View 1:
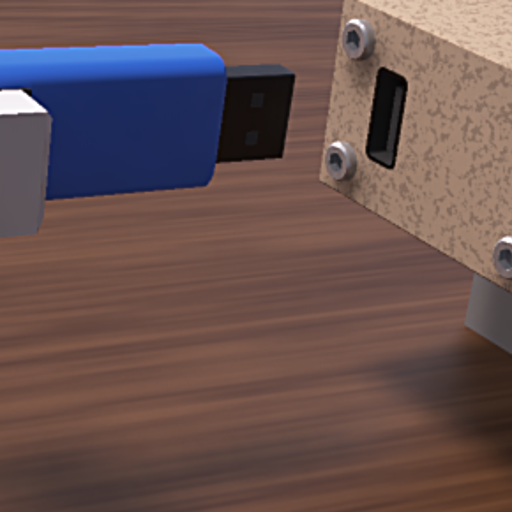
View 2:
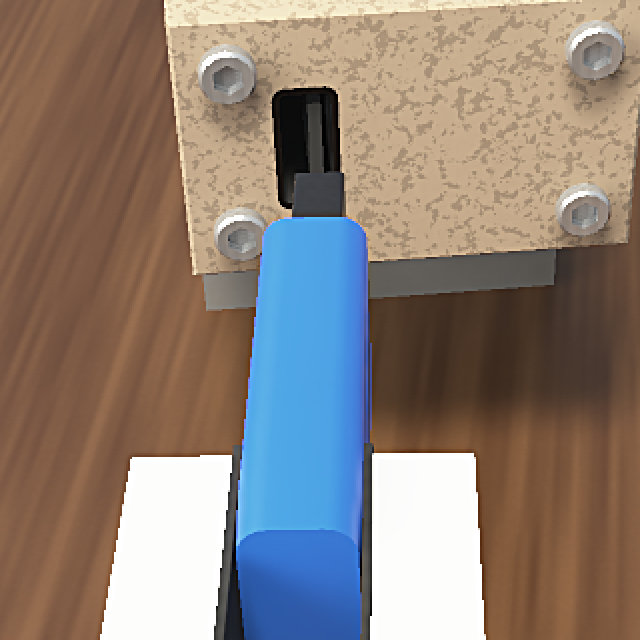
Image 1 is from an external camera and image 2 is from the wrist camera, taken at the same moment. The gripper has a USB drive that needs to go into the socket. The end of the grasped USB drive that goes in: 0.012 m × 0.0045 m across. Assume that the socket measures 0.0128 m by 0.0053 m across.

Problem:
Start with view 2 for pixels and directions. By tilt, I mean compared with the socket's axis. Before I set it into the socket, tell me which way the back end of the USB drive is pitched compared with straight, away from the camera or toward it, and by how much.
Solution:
Toward the camera by 3°
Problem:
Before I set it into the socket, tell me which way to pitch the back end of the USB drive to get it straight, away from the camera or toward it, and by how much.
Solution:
Away from the camera by 3°
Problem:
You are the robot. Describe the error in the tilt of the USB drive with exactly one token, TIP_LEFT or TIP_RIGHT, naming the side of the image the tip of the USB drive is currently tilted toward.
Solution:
TIP_RIGHT
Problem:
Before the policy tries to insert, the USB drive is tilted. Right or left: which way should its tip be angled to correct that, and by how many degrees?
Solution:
Left, 6 degrees
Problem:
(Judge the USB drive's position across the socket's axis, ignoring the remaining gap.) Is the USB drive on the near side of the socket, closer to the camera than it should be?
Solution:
Yes
